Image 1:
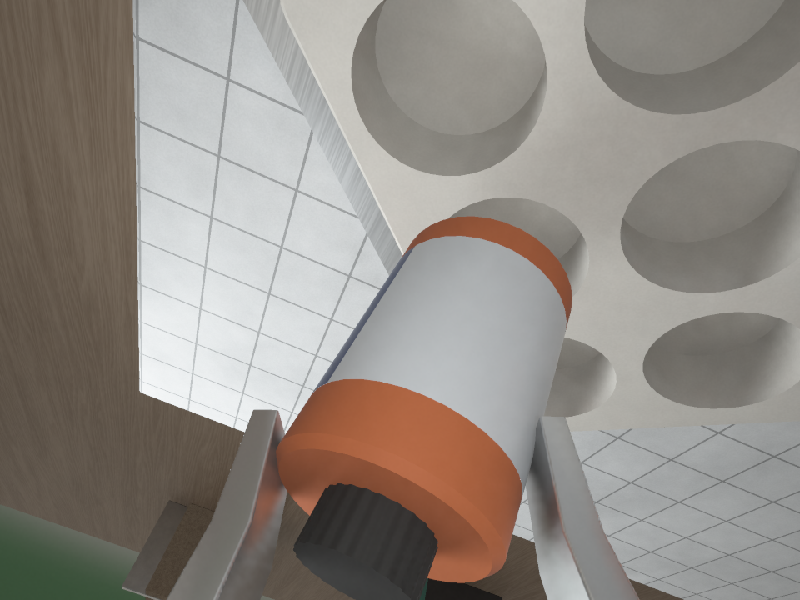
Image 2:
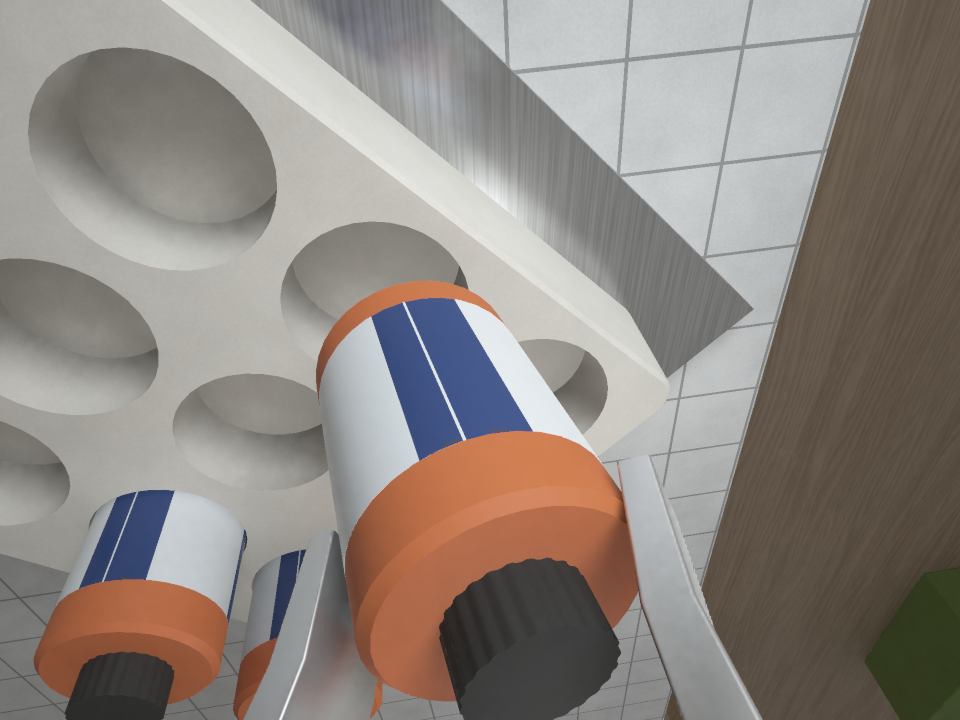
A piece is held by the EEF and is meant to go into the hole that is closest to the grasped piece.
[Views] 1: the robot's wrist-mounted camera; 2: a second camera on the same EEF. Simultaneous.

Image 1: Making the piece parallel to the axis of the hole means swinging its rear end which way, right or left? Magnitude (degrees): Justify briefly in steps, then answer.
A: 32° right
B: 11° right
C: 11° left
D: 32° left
Leading end at (485, 285)
50 mm back along its center line: (425, 418)
If it were straight, that would be at (465, 428)
The difference has a component of 41.6 px left
At about 4.31 px/mm, that's 41.6 / 4.31 = 9.7 mm
Its rear end leans asin(9.7 / 50) = 11° that way, so its leading end points right
Answer: B
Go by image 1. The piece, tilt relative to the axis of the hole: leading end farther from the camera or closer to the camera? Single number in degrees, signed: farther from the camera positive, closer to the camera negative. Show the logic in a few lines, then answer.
If it were straight, the piece would be seen about 42° from end-on
It's seen about 43° from end-on
Its rear end leans 43 - 42 = 1° farther from the camera, so its leading end points closer to the camera
Answer: -1
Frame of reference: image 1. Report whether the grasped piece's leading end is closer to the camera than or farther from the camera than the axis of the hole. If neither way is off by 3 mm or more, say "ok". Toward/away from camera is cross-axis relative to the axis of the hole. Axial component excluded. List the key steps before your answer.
Image 1: leading end at (485, 285), hole at (506, 264)
Image 2: leading end at (415, 366), hole at (377, 307)
Let g be the gap along the axis, d the offset away from image 1's camera, and s the offset to the right in image 1
s ≈ -6.0 mm
In image 1 it looks 6.8 mm out along the axis: 0.63 g + 0.78 d + 0.02 s = 6.8
In image 2 it looks 15.4 mm out along the axis: 0.55 g - 0.7 d + 0.45 s = 15.4
Solving: g = 21.8 mm, d = -8.7 mm
Answer: Closer
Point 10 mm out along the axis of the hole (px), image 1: (504, 283)
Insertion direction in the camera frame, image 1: [0.21, -0.68, 0.71]
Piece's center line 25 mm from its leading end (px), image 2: (438, 424)
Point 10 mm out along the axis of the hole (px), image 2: (377, 327)
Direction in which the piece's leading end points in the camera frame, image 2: [-0.30, -0.52, 0.80]
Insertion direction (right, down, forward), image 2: [-0.13, -0.62, 0.78]
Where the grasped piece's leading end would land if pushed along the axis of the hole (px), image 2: (411, 319)
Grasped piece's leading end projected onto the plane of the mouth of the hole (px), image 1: (490, 242)
